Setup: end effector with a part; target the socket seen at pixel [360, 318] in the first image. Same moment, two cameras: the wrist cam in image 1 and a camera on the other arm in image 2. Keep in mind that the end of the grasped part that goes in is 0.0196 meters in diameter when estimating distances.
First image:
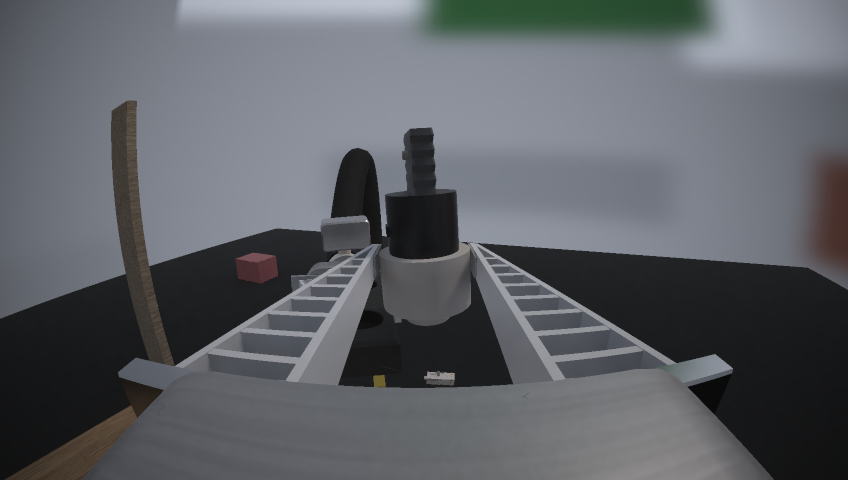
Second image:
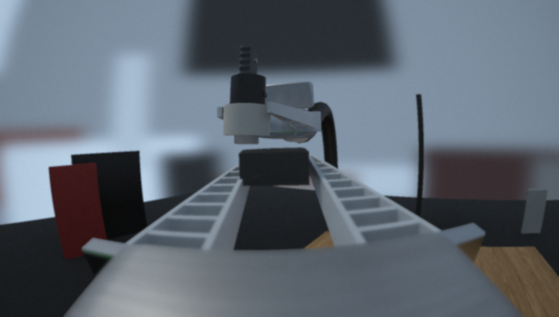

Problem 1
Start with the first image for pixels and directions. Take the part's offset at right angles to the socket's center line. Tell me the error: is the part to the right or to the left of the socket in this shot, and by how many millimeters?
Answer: To the right, 29.8 millimeters
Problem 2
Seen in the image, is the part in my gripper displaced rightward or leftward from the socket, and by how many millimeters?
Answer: Rightward, 29.8 mm
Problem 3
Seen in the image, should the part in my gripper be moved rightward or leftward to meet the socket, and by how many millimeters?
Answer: Leftward, 29.8 mm
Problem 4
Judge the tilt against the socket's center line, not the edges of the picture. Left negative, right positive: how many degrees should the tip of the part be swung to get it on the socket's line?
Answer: -3°
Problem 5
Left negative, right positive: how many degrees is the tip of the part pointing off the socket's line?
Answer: 3°
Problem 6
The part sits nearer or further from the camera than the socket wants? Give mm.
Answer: Nearer, 7.8 mm.
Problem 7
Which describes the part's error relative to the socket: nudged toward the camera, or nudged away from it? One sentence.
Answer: It's nudged toward the camera.
